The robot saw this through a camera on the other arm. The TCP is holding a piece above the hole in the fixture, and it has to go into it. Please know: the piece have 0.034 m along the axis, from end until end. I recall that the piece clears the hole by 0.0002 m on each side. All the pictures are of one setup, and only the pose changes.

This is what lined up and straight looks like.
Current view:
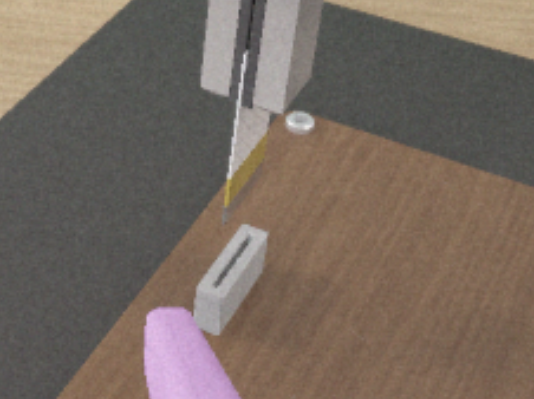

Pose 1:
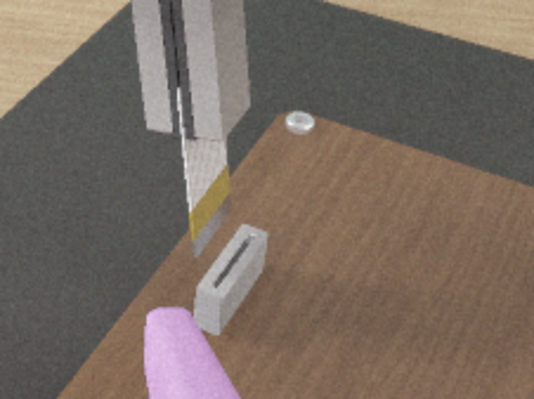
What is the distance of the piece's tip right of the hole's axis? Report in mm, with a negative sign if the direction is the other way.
-4.2

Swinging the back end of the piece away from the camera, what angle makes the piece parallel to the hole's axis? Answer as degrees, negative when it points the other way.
-3.8

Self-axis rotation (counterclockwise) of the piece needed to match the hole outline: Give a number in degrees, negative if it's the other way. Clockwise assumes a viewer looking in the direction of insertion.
-1.2

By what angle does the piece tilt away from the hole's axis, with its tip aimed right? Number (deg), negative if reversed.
9.9

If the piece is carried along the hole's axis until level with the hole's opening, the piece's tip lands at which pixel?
(211, 245)

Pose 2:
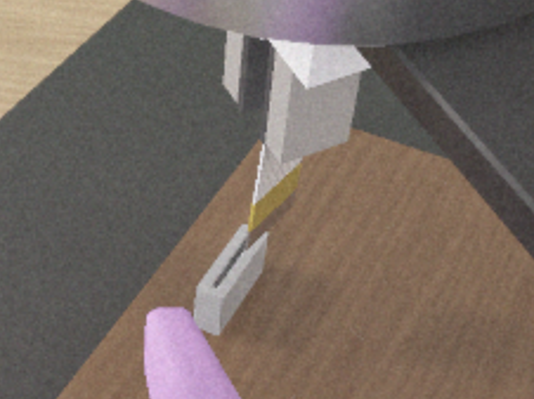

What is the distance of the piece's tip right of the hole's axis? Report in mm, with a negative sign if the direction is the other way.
5.2

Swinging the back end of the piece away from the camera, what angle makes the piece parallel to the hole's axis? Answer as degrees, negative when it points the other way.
-0.6

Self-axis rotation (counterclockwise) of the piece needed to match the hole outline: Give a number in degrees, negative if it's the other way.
7.8

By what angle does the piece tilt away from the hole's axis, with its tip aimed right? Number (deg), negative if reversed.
-1.1

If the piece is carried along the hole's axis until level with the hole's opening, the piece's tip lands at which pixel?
(263, 264)

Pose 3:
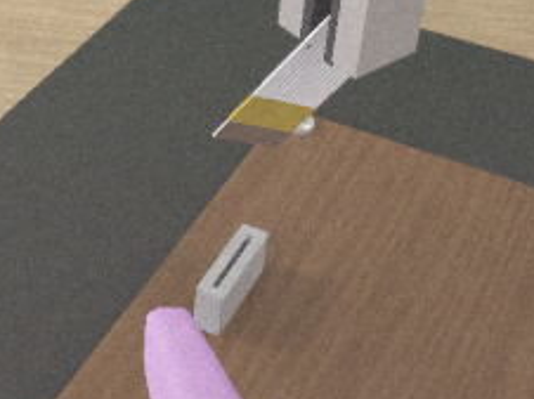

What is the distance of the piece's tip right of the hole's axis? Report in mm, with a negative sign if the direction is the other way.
-0.8

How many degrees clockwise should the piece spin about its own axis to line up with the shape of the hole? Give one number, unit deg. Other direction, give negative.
-33.3

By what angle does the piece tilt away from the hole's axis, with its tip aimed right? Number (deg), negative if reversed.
-32.4

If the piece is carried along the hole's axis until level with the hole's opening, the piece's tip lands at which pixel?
(227, 267)

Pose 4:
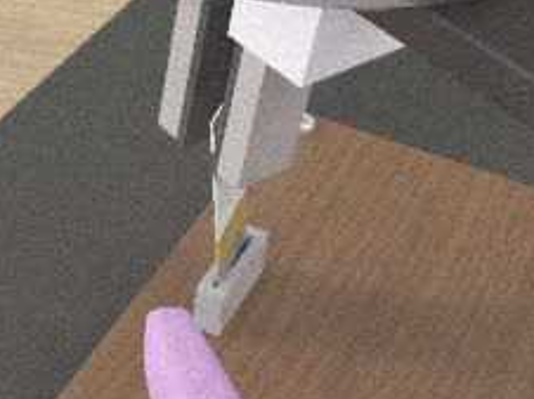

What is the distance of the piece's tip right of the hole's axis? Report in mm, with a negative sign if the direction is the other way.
-0.1

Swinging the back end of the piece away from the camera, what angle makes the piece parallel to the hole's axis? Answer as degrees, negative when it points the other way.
-2.1

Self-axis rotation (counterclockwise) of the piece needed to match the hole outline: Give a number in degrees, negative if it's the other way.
-6.6

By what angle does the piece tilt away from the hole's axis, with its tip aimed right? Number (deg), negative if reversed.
7.7

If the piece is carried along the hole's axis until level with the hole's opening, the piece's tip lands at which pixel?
(232, 260)

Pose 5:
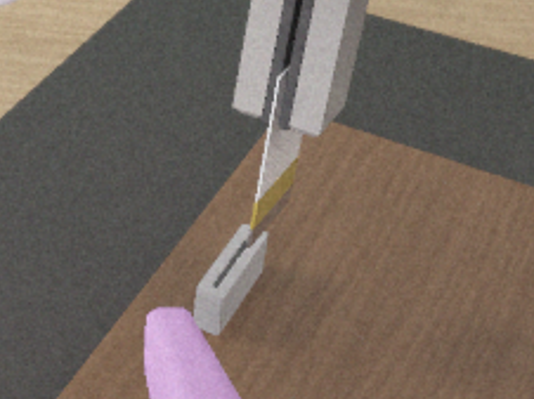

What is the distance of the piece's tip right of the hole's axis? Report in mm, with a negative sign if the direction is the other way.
5.0

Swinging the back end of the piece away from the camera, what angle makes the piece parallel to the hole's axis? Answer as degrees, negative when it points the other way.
-1.1

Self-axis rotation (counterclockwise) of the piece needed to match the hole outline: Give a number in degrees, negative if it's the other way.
3.1

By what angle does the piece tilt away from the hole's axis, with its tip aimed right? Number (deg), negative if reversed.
-1.3

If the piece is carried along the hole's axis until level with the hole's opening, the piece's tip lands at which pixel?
(261, 270)

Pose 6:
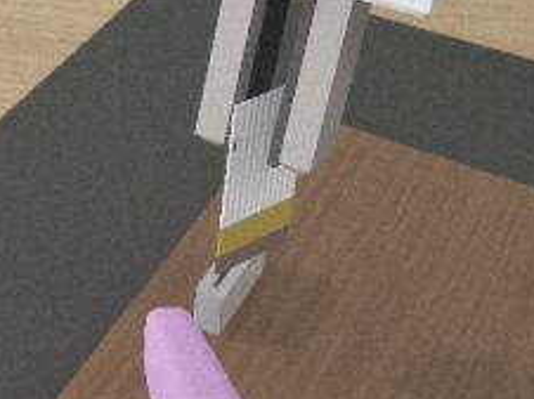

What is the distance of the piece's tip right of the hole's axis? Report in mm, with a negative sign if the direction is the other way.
2.8

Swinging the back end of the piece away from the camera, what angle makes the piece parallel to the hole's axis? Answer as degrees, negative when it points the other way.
-0.1

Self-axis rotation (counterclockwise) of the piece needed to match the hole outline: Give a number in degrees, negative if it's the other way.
25.0

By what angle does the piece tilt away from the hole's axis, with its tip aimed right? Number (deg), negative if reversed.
0.5

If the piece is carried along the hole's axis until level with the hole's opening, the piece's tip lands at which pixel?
(245, 295)

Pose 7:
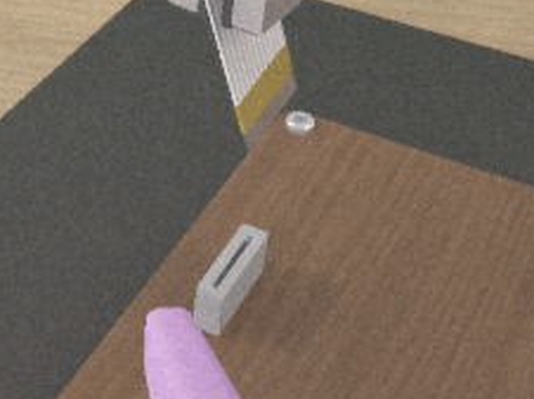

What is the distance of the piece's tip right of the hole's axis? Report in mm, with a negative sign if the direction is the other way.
3.0

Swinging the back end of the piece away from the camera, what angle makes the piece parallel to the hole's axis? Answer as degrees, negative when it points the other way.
9.9

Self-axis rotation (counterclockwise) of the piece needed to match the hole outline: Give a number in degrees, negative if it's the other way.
6.7

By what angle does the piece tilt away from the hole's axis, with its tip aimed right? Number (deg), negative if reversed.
16.3

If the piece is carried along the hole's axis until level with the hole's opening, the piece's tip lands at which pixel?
(250, 263)
